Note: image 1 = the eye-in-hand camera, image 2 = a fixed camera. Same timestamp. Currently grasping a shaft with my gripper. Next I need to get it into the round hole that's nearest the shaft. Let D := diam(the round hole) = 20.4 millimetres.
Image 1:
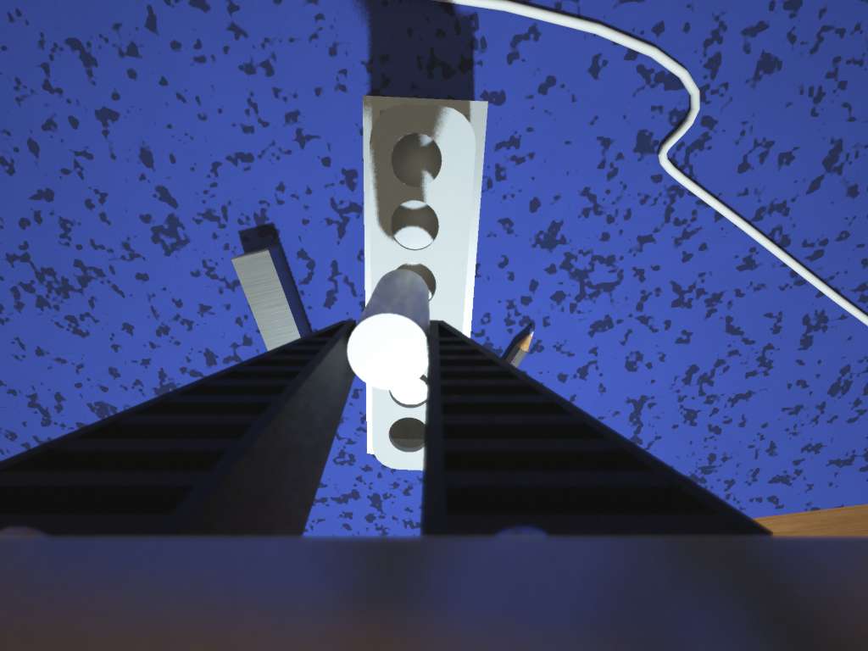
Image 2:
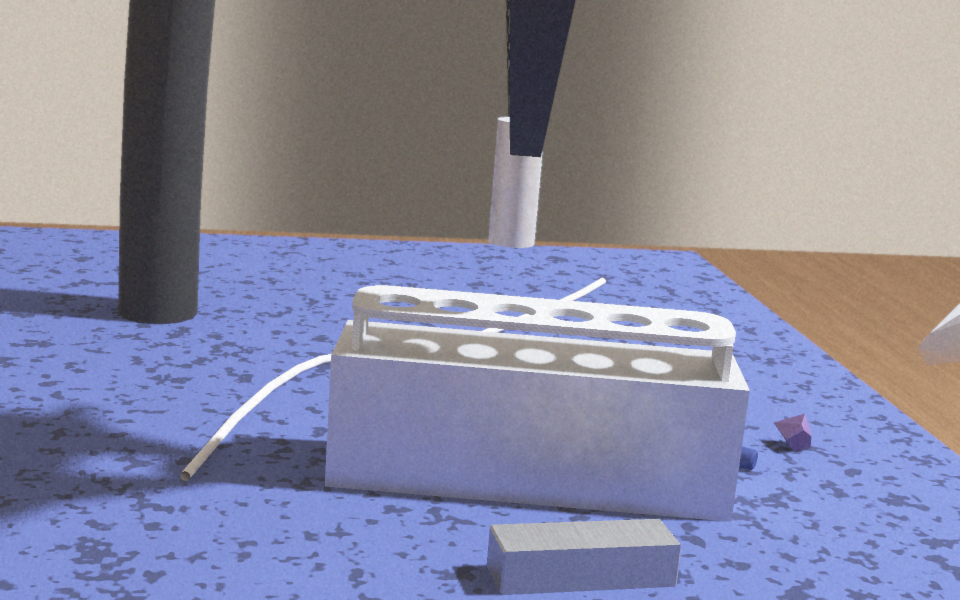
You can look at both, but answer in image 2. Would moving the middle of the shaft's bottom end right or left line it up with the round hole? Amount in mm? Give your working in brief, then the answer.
Tip at (511, 242), round hole at (513, 310)
Gap along the axis ≈ 31.1 mm
Pushed straight in, it lands at (505, 311)
Its miss has a component of 7.8 px left
Scale that way ≈ 2.27 px/mm
Offset = 7.8 / 2.27 = 3.4 mm
Final answer: right, 3.4 mm
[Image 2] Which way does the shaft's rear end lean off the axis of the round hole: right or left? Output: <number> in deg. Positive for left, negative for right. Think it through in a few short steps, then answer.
Tip at (511, 242)
30 mm back along its center line: (517, 174)
If it were straight, that would be at (517, 174)
The difference has a component of 0.0 px right
At about 2.34 px/mm, that's 0.0 / 2.34 = 0.0 mm
Its rear end leans asin(0.0 / 30) = 0° that way
Final answer: 0
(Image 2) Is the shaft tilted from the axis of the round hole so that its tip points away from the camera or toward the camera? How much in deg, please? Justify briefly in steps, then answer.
If it were straight, the shaft would be seen about 77° from end-on
It's seen about 78° from end-on
Its rear end leans 78 - 77 = 1° away from the camera, so its tip points toward the camera
Final answer: toward, 1°
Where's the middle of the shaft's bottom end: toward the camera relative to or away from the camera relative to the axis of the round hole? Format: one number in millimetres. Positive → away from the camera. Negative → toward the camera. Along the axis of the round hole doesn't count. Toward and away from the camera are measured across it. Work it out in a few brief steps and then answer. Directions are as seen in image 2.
Image 2: tip at (511, 242), round hole at (513, 310)
Image 1: tip at (402, 296), round hole at (413, 285)
Let g be the gap along the axis, d the offset away from image 2's camera, and s the offset to the right in image 2
s ≈ -3.4 mm
In image 2 it looks 29.2 mm out along the axis: 0.96 g + 0.28 d = 29.2
In image 1 it looks -3.1 mm across the axis (right is positive): 0.99 d + 0.17 s = -3.1
Solving: g = 31.2 mm, d = -2.5 mm
Final answer: -2.5
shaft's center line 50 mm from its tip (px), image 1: (389, 348)
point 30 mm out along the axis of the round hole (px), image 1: (409, 304)
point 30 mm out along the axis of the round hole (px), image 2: (519, 244)
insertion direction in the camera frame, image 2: [-0.08, 0.96, 0.27]
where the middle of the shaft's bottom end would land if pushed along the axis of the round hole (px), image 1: (407, 277)
